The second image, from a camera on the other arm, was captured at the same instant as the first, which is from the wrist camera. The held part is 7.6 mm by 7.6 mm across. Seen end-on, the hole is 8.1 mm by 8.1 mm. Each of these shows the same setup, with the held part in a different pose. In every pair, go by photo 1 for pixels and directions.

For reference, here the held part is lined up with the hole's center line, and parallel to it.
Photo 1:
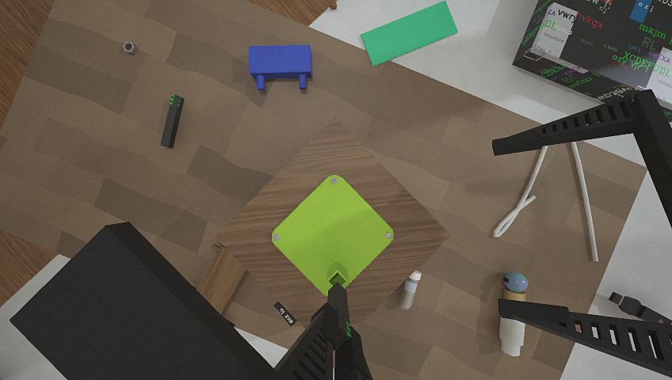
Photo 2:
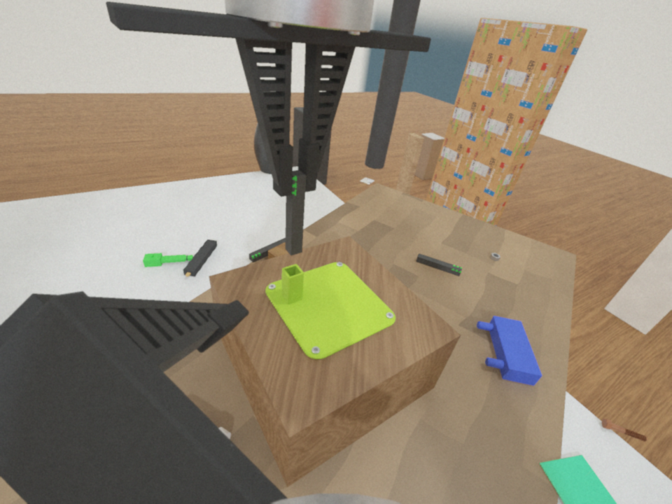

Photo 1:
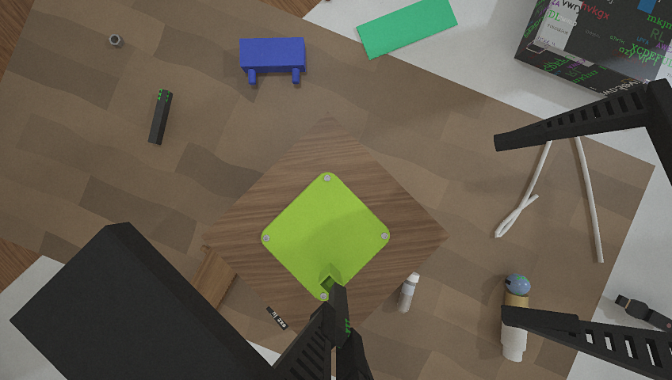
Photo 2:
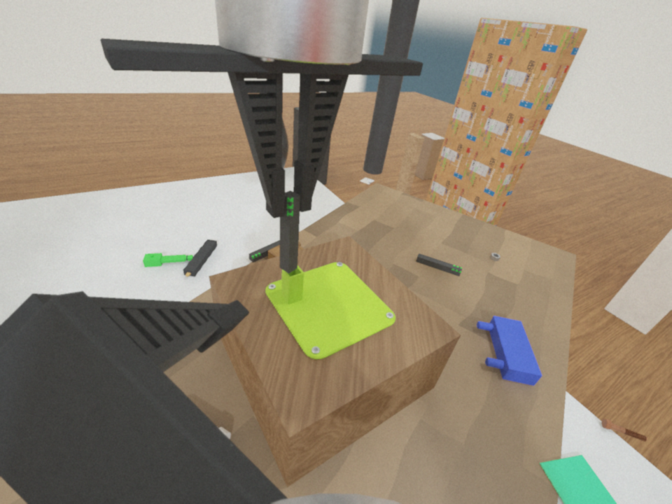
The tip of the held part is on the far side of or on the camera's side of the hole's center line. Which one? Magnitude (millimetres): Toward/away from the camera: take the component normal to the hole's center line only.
Far side, 1.2 mm

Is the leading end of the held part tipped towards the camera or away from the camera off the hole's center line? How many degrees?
0 degrees
